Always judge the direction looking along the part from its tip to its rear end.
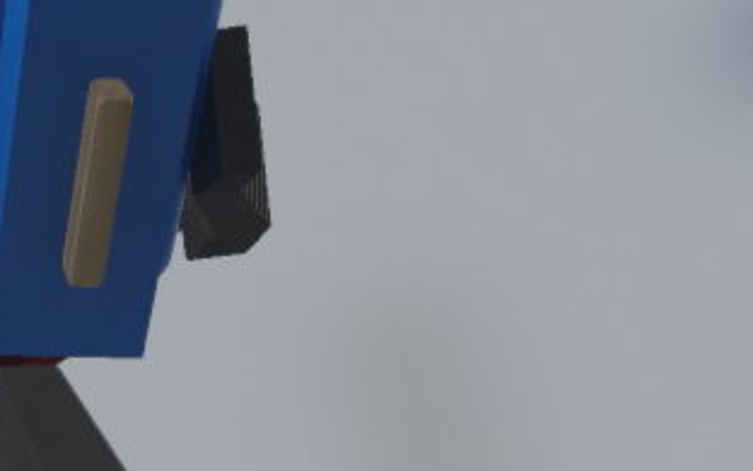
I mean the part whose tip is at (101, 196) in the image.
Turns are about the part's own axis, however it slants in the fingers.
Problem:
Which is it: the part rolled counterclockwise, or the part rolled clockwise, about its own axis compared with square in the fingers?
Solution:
clockwise
